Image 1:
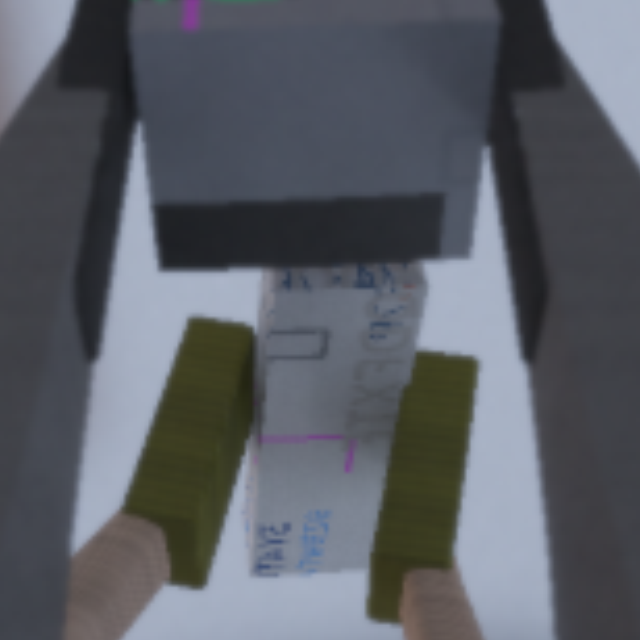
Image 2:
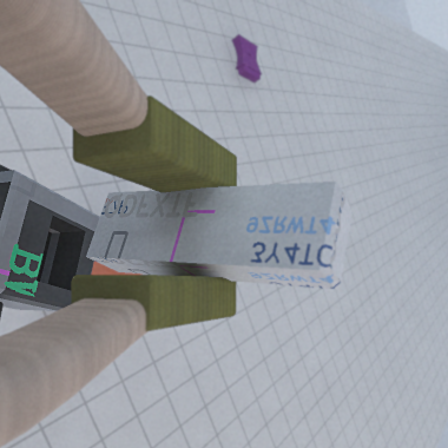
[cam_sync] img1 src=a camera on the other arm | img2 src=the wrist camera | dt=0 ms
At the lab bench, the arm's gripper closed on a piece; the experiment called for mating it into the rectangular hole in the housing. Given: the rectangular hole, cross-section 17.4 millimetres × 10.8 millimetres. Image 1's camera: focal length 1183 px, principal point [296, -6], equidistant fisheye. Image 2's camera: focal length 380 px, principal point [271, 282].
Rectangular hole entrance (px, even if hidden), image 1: [297, 153]
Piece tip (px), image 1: [346, 248]
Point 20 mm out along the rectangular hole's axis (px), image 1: [298, 284]
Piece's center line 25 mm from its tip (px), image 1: [326, 395]
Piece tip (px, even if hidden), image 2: [110, 233]
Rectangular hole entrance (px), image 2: [62, 254]
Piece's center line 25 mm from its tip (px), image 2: [189, 234]
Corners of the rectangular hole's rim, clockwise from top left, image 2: [52, 215], [85, 231], [72, 291], [36, 280]
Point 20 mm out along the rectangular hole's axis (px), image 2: [122, 252]
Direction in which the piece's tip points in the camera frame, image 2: [-0.89, -0.07, 0.44]
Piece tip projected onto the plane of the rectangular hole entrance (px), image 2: [67, 235]
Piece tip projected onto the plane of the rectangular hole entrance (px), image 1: [349, 150]
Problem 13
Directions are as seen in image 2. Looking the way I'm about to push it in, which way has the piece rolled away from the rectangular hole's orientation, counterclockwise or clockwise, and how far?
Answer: Clockwise, 4°.
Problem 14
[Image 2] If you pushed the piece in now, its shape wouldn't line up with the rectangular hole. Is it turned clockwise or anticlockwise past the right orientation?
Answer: It's turned clockwise past it.
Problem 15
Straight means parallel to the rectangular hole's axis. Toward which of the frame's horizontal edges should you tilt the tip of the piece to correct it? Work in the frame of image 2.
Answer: Toward the bottom edge
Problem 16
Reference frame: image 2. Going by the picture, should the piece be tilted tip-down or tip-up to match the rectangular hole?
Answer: tip-down
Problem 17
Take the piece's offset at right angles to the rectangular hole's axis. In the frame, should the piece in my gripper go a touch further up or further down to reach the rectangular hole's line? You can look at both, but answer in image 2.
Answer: down
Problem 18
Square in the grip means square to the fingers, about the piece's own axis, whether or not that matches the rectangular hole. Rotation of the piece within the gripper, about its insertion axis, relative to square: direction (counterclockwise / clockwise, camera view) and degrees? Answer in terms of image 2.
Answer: clockwise, 19°
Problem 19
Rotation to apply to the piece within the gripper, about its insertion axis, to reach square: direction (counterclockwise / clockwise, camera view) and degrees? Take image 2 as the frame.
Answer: counterclockwise, 19°
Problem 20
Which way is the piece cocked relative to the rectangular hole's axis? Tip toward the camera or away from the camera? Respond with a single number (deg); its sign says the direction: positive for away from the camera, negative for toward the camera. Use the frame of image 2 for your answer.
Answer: 6
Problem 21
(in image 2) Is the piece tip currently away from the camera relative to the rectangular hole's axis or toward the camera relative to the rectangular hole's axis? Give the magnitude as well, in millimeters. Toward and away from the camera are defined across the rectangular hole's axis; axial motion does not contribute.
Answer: Away, 2.2 mm
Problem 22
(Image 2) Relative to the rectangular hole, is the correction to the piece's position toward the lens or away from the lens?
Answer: Toward the lens
